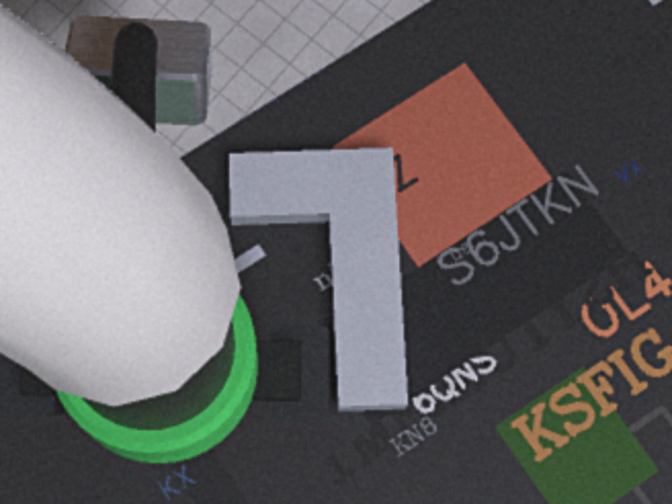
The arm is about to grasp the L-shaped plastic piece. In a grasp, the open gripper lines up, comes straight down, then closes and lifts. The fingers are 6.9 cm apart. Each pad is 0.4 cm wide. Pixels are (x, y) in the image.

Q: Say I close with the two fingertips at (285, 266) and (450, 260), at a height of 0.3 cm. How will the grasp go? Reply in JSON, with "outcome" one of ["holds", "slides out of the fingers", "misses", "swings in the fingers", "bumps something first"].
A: {"outcome": "holds"}
